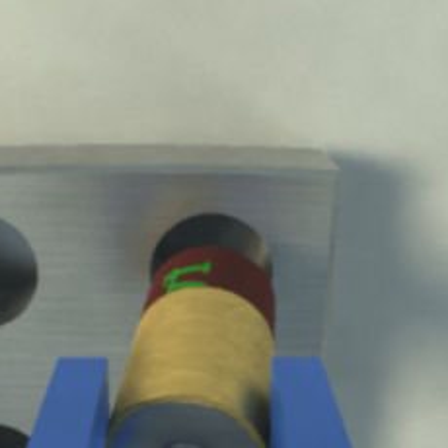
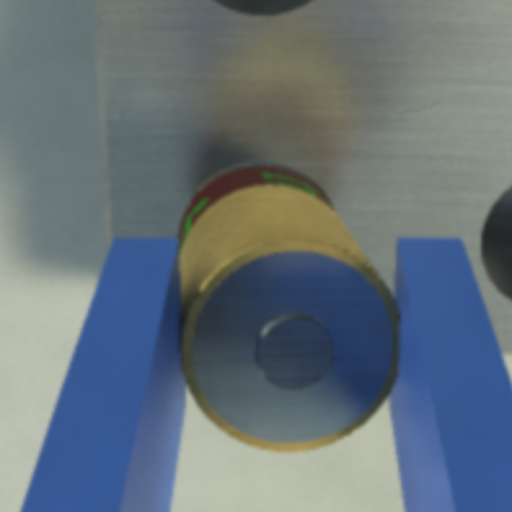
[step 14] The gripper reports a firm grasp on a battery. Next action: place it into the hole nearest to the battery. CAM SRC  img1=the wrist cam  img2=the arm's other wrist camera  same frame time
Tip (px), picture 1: (211,302)
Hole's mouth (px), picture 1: (211,273)
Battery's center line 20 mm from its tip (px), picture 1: (202,356)
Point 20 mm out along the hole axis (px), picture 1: (213,304)
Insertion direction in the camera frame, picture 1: [-0.01, -0.44, 0.90]
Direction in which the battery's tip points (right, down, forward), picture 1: [0.10, -0.59, 0.80]
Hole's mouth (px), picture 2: (260,236)
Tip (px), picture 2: (258,246)
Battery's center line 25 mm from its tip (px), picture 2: (273,289)
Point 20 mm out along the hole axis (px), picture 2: (257,288)
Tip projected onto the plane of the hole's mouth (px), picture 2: (260,219)
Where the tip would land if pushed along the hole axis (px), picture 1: (210,286)
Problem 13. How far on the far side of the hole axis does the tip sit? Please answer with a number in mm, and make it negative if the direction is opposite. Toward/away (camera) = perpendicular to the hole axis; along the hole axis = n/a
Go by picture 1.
+3
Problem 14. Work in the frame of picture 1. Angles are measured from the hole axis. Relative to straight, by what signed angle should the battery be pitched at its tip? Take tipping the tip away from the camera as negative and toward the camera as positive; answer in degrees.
-9°
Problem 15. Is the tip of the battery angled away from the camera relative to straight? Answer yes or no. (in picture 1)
no
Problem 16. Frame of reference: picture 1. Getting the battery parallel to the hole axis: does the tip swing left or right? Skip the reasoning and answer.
Left
